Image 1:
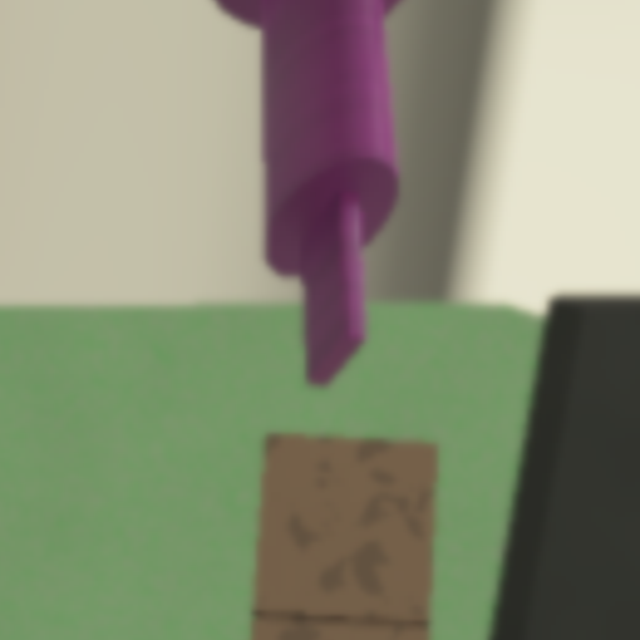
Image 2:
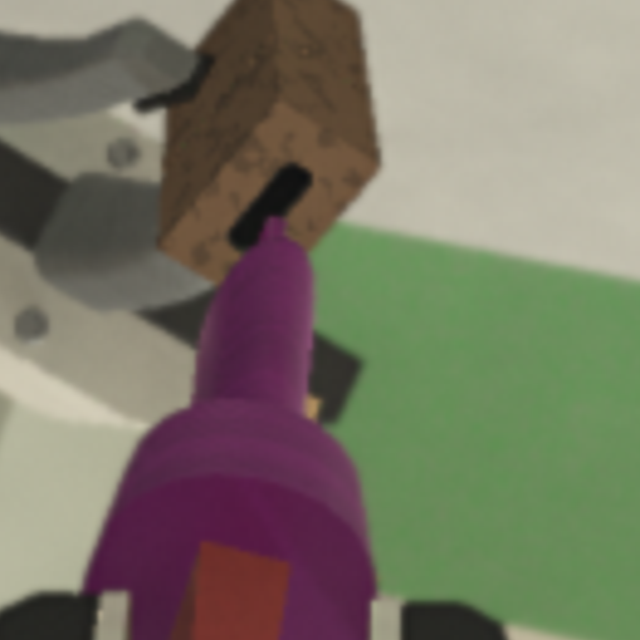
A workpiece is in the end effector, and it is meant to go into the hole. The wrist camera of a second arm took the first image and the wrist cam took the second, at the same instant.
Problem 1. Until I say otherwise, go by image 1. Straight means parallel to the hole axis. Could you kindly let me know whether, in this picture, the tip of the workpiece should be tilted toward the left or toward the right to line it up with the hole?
The tip should be tilted toward the left.
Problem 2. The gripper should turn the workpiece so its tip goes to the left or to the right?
So the tip goes to the left.
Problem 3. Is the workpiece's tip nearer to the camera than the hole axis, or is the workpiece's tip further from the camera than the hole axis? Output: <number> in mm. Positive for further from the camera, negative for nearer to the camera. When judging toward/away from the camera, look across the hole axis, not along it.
+0.9
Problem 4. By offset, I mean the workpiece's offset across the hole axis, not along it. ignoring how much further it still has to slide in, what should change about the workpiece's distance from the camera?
make it closer
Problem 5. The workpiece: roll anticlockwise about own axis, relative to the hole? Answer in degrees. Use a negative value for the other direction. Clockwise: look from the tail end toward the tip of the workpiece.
+20
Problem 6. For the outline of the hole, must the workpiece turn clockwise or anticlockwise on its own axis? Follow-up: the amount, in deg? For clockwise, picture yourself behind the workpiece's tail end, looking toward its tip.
Clockwise, 20°
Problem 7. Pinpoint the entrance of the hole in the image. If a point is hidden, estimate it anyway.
(348, 491)
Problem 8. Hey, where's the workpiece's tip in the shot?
(335, 363)
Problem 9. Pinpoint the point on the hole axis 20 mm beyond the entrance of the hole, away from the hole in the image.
(363, 242)
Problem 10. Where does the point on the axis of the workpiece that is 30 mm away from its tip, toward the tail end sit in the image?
(319, 12)
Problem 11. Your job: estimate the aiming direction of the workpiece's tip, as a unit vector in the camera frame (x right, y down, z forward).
[0.05, 0.95, -0.29]
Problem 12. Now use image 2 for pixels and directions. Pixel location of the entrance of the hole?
(269, 208)
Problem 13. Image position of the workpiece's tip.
(264, 259)
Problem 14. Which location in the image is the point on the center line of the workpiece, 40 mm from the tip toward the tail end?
(227, 579)
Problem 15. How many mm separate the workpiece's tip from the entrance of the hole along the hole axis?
10.5 mm
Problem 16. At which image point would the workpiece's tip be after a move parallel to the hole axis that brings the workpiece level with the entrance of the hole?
(262, 192)
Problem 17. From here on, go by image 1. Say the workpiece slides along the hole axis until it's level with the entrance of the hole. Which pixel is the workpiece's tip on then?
(327, 495)
